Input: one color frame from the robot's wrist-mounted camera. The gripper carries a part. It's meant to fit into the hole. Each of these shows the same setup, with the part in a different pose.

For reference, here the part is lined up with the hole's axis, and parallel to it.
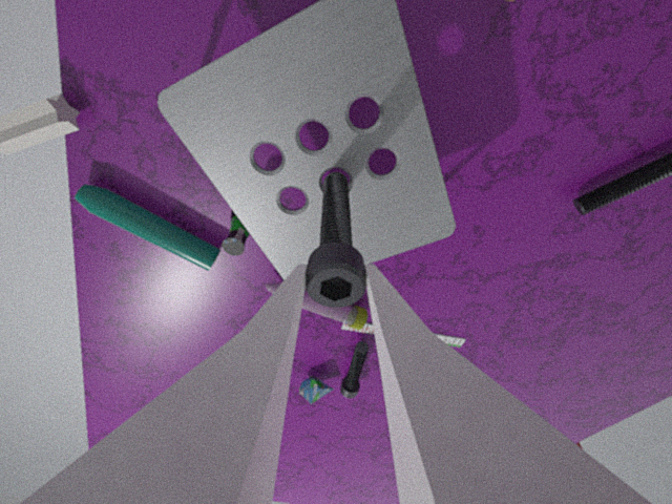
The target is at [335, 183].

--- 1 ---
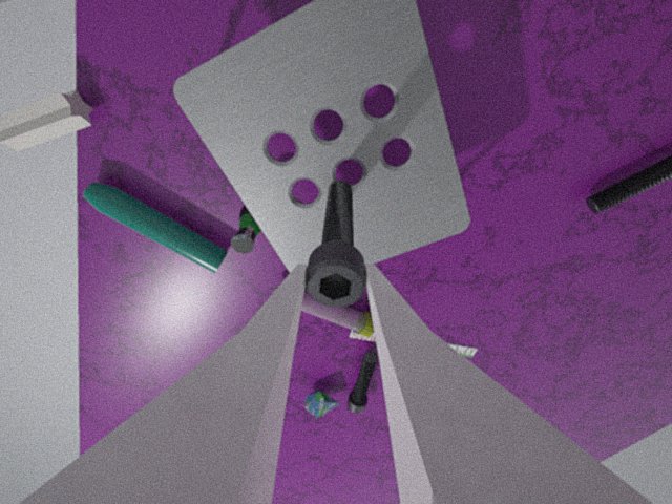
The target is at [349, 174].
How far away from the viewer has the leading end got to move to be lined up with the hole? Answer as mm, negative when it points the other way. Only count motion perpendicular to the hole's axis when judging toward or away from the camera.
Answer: -11
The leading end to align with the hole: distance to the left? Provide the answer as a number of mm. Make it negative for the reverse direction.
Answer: -6
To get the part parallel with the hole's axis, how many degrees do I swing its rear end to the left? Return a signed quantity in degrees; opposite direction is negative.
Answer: -2
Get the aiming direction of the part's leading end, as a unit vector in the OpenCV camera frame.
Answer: [0.03, -0.56, 0.83]

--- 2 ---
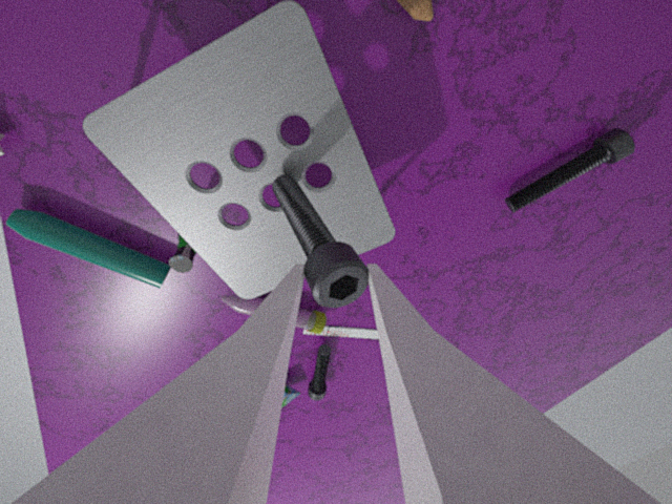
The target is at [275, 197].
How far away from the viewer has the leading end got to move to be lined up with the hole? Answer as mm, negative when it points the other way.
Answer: 12
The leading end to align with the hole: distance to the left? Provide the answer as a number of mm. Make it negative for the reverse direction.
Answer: 5
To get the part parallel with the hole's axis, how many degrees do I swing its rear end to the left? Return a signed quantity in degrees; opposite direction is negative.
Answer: 15
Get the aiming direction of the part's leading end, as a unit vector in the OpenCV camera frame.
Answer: [-0.36, -0.58, 0.73]

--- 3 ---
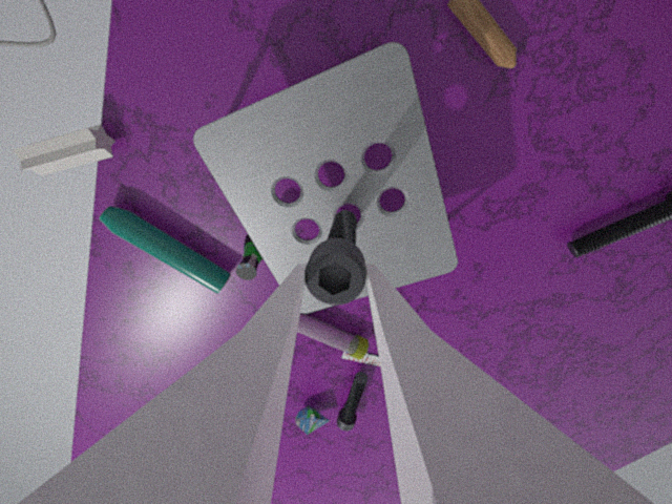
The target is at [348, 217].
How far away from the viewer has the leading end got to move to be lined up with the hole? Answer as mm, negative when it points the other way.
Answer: 0
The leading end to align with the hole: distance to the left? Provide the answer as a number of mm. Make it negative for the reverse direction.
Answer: -2
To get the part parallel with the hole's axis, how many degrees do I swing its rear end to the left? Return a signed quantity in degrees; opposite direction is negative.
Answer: -2
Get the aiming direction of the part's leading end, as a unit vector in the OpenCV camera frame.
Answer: [0.07, -0.33, 0.94]

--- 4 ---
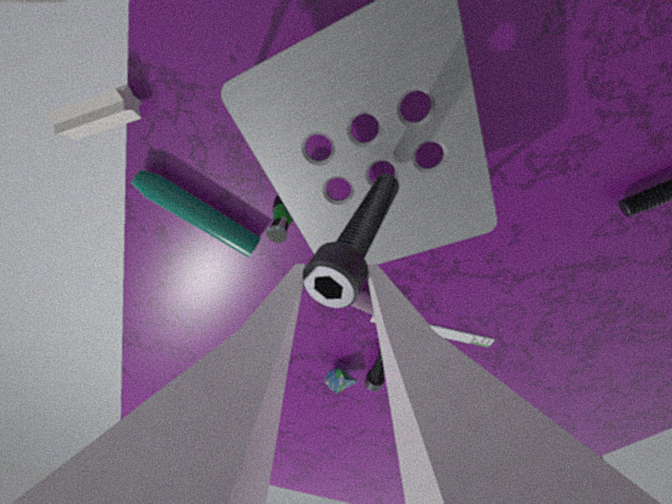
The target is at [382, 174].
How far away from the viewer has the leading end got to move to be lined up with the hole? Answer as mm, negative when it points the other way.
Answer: -1
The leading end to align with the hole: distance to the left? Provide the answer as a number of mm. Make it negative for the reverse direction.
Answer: 3
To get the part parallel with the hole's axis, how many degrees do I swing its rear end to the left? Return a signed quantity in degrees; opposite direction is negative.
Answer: -17
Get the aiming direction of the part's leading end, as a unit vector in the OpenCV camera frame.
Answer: [0.36, -0.58, 0.73]

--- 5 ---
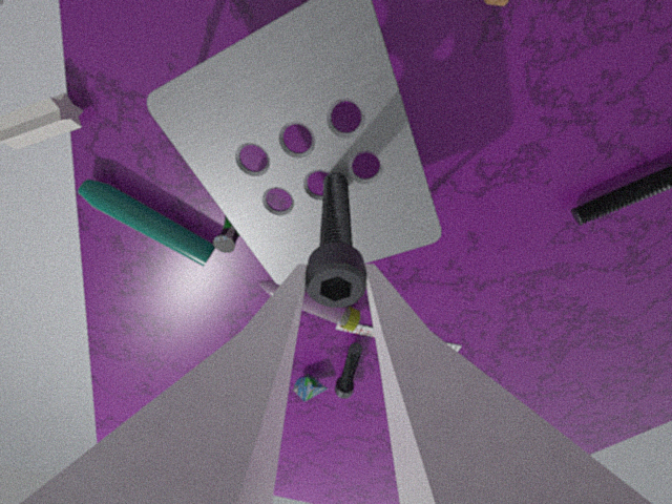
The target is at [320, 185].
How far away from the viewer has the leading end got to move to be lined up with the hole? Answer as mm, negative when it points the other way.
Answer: 4
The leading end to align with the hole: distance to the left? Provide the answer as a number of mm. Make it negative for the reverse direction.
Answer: 10
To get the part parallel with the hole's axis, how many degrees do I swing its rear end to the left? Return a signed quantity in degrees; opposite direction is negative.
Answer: 4
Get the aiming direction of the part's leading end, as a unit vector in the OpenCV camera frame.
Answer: [0.00, -0.61, 0.79]

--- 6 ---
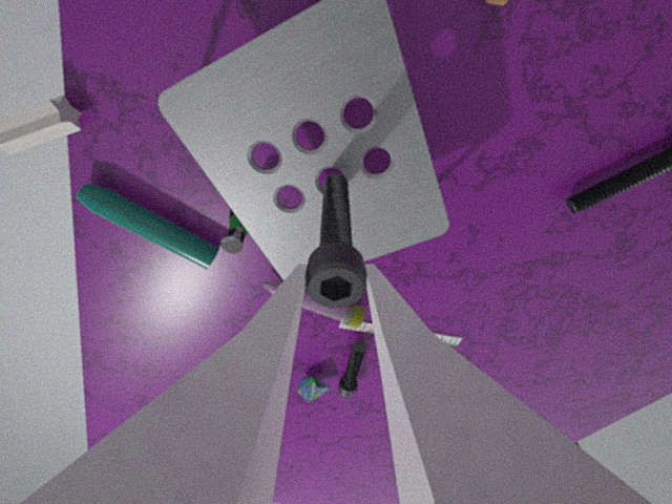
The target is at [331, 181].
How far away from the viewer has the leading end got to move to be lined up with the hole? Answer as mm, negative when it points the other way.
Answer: 1
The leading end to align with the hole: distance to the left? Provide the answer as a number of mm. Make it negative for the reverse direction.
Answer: 3
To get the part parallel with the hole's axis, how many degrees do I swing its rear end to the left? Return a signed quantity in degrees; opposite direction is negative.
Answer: 0
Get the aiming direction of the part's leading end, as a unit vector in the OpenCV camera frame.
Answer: [0.00, -0.60, 0.80]

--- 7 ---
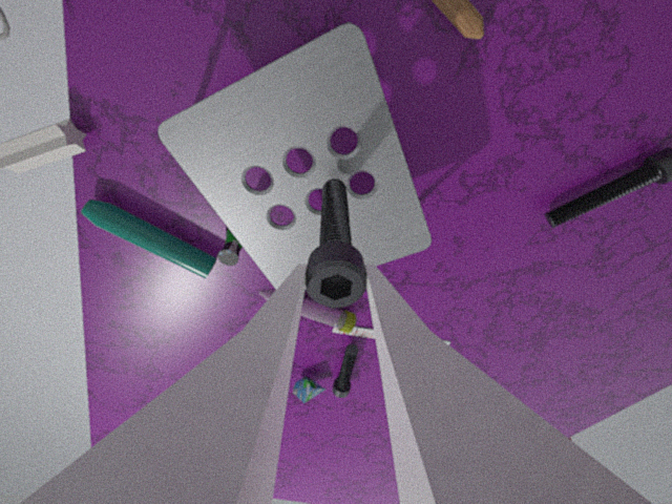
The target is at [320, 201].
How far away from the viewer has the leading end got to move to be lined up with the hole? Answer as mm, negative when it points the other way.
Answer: 15
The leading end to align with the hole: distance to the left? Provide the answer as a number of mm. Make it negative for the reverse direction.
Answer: 9
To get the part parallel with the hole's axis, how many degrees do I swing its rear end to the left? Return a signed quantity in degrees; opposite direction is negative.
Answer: 0
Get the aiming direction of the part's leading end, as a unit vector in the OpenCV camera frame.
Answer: [-0.01, -0.57, 0.82]
